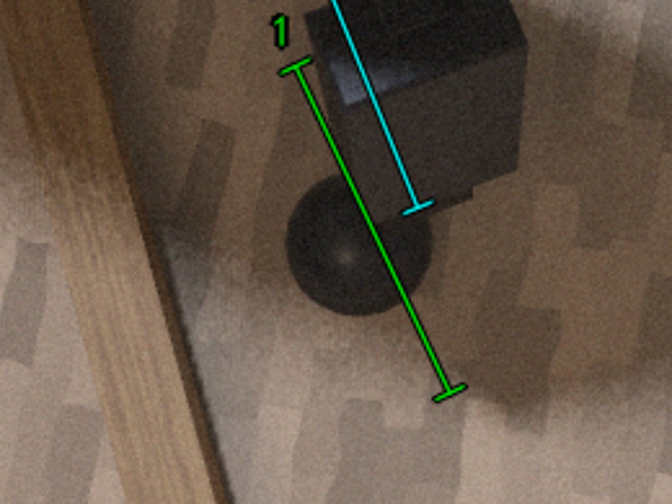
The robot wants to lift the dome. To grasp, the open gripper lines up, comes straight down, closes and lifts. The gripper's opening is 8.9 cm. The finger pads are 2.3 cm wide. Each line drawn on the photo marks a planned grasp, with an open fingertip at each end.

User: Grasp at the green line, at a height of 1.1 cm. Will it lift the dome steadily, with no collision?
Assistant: No
